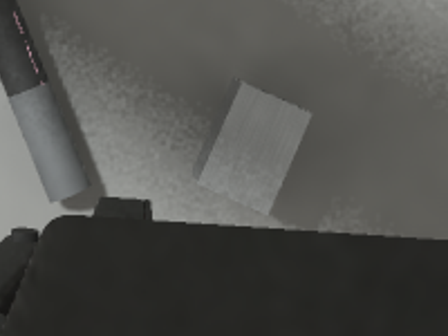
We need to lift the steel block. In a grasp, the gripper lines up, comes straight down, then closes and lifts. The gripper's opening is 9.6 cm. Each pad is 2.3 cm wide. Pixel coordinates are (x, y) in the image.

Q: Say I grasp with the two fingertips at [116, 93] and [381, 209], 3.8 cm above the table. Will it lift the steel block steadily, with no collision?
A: No.
